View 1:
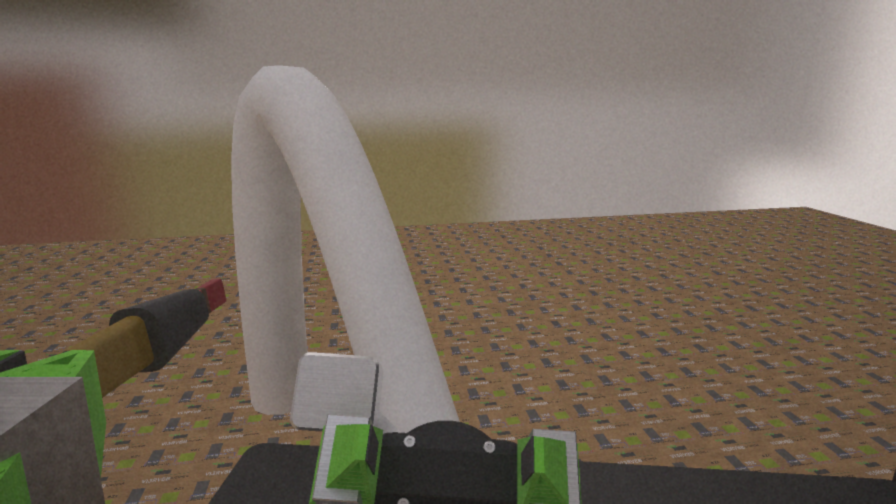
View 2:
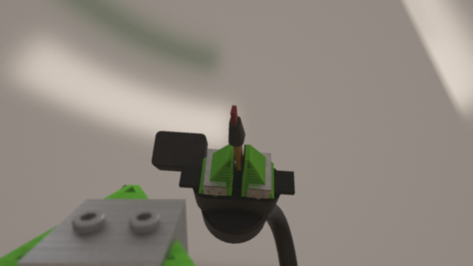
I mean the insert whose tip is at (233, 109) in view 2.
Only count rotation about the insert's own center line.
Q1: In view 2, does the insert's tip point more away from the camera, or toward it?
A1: Toward

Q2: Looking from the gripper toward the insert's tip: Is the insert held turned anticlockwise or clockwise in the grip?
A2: Anticlockwise
